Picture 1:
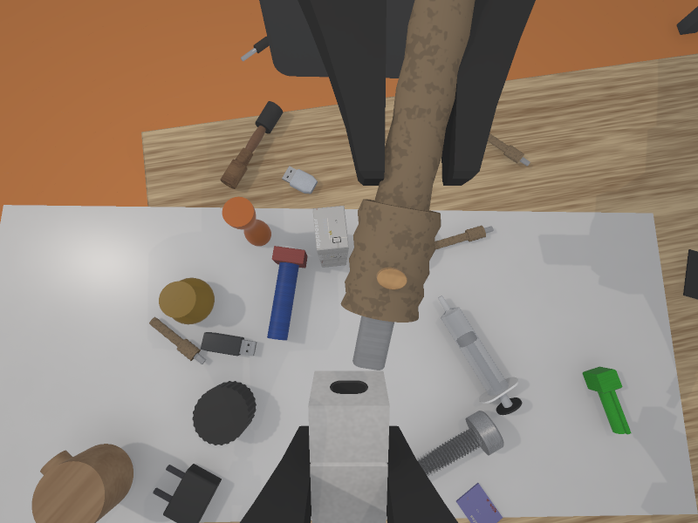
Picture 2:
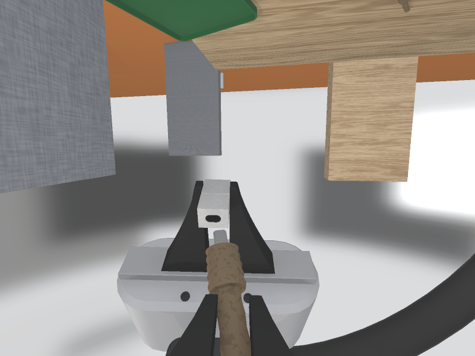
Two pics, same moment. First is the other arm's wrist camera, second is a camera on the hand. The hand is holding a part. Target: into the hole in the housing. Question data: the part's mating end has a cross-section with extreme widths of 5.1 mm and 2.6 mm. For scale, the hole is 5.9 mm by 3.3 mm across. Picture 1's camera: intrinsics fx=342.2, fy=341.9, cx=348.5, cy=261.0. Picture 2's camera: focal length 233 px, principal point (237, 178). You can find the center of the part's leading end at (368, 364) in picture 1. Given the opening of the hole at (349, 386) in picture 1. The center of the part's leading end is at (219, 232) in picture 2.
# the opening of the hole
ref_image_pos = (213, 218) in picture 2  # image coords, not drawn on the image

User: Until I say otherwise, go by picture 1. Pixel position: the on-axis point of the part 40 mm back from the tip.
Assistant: (425, 93)
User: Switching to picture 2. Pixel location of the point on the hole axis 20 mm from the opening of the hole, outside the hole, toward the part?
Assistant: (207, 257)
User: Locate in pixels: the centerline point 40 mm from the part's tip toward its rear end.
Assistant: (235, 345)
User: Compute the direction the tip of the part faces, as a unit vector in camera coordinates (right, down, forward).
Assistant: [-0.16, -0.50, 0.85]
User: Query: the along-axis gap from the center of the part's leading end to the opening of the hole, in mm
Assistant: 5.4 mm
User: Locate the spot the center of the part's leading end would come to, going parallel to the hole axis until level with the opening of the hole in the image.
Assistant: (220, 223)
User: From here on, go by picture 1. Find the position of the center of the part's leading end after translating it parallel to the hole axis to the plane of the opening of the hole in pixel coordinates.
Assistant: (367, 395)
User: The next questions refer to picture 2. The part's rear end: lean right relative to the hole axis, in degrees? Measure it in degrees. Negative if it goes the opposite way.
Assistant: 10
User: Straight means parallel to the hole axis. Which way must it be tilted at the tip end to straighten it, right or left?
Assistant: right
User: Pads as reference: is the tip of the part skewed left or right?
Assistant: left
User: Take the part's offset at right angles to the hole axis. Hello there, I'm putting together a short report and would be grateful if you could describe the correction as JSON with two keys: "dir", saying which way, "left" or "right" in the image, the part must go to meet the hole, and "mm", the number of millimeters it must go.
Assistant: {"dir": "left", "mm": 3.3}
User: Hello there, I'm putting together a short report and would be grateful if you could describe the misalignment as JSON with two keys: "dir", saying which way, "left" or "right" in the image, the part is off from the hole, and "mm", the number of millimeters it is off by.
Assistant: {"dir": "right", "mm": 3.3}
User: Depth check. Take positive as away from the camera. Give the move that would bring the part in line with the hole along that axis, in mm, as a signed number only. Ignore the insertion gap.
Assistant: -1.9
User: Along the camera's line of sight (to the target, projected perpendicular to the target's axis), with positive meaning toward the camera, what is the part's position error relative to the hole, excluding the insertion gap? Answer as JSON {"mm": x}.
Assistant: {"mm": -1.9}
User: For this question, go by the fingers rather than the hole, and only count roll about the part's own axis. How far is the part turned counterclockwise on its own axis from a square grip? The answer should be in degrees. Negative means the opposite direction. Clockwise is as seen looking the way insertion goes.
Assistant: 0
